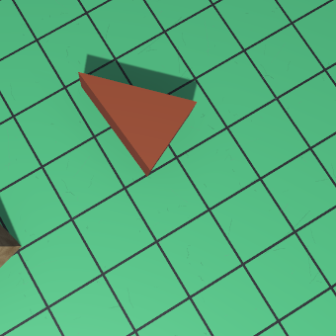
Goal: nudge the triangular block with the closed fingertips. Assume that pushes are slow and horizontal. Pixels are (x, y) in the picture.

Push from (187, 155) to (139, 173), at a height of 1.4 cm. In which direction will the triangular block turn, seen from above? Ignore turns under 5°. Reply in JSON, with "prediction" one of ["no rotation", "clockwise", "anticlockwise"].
{"prediction": "clockwise"}
